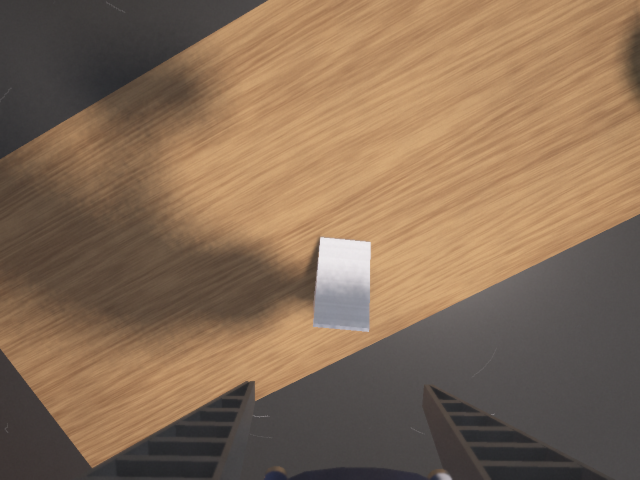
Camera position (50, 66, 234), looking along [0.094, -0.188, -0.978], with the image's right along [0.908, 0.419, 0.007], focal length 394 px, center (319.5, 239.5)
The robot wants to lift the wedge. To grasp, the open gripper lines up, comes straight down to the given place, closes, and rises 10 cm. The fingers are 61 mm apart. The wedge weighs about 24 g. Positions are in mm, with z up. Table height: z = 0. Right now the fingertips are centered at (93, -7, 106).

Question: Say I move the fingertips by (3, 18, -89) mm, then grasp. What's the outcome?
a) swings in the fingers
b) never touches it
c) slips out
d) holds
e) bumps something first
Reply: d
